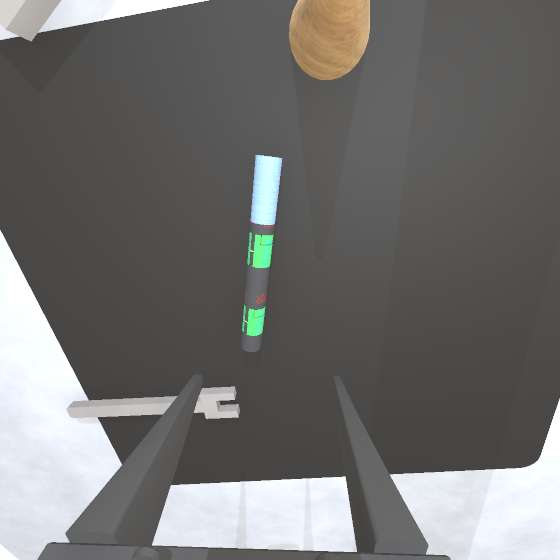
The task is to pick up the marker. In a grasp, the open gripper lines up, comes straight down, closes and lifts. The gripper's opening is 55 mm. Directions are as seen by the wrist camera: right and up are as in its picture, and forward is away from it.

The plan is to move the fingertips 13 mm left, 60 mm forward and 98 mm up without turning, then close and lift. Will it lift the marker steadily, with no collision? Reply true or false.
true

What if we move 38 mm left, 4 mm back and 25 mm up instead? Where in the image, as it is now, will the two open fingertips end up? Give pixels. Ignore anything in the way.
[106, 321] and [239, 321]

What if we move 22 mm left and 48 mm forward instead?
[188, 349] and [280, 350]

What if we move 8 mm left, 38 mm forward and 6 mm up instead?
[206, 343] and [304, 344]

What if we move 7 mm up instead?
[202, 360] and [331, 361]
